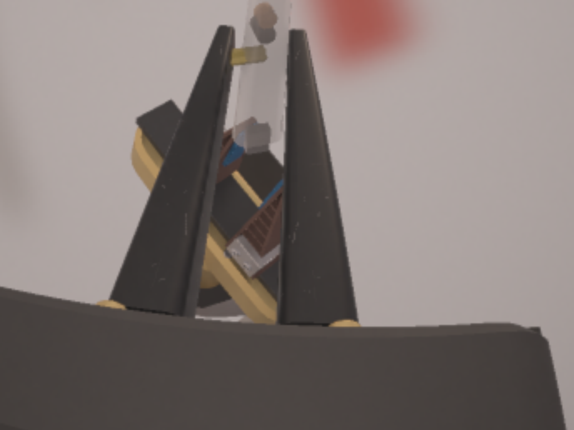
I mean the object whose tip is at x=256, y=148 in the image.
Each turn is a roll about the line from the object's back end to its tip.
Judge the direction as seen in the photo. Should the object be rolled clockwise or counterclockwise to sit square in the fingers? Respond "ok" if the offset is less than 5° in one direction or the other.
clockwise

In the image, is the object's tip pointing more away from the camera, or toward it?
away
